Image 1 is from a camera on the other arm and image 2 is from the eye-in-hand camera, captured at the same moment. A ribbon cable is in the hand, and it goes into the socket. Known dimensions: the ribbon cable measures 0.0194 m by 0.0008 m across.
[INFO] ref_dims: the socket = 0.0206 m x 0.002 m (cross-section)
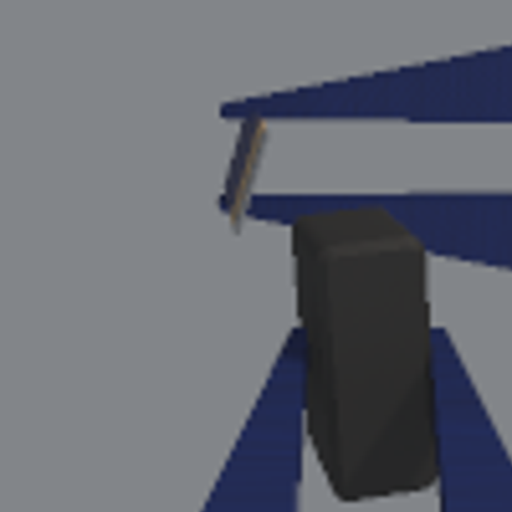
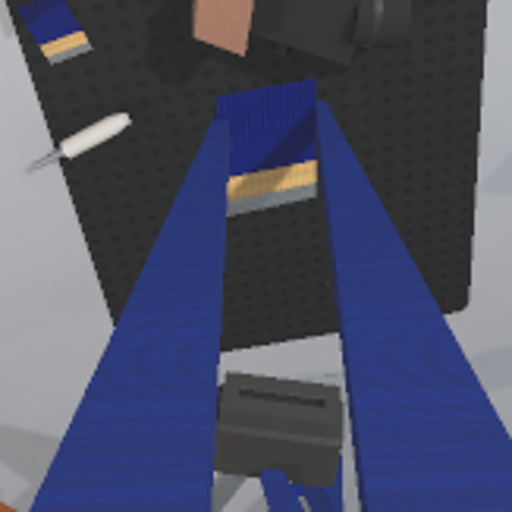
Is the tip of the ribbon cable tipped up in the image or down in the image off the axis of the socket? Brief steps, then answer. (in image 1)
Tip at (252, 186)
20 mm back along its center line: (242, 155)
If it were straight, that would be at (238, 166)
The difference has a component of 11.5 px up in the image
At about 5.09 px/mm, that's 11.5 / 5.09 = 2.3 mm
Its tail end leans asin(2.3 / 20) = 7° that way, so its tip points down in the image
Answer: Down

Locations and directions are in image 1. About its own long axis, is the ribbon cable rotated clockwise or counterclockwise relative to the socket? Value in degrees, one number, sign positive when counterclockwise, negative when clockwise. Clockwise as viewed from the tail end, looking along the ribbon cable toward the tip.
21

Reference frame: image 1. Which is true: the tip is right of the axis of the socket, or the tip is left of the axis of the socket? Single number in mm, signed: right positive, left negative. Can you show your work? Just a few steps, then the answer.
Tip at (252, 186), socket at (339, 315)
Gap along the axis ≈ 55.7 mm
Pushed straight in, it lands at (305, 263)
Its miss has a component of 33.9 px left
Scale that way ≈ 7.34 px/mm
Offset = 33.9 / 7.34 = 4.6 mm
Answer: -4.6

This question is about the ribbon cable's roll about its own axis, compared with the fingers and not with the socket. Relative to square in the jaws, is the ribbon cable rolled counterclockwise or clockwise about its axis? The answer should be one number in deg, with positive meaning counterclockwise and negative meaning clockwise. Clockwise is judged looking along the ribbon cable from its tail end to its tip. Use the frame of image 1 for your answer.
14

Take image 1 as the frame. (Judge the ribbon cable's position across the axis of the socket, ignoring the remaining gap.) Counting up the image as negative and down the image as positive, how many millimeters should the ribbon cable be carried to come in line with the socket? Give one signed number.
+7.4 mm

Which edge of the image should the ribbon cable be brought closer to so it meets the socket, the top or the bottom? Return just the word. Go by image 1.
bottom
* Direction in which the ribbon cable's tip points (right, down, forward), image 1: [0.18, 0.31, -0.93]
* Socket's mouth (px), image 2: (281, 397)
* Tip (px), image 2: (271, 205)
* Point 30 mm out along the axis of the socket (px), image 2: (294, 310)
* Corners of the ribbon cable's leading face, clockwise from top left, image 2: (225, 213), (314, 194), (315, 197), (226, 216)
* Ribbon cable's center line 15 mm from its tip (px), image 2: (268, 149)
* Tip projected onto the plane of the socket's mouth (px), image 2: (251, 377)

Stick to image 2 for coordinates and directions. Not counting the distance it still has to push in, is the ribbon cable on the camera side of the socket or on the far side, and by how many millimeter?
On the far side, 3.9 mm.
